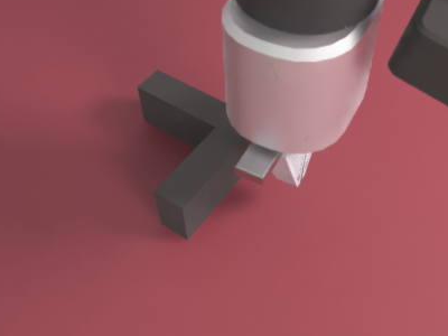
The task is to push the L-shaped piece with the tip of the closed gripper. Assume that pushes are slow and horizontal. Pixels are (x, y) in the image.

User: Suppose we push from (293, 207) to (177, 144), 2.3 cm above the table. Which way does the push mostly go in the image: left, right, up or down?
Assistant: left

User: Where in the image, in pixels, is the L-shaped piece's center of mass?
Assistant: (200, 144)

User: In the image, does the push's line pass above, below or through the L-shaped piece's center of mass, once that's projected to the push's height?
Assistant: Below it

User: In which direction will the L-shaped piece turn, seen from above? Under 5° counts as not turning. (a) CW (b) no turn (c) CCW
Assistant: a
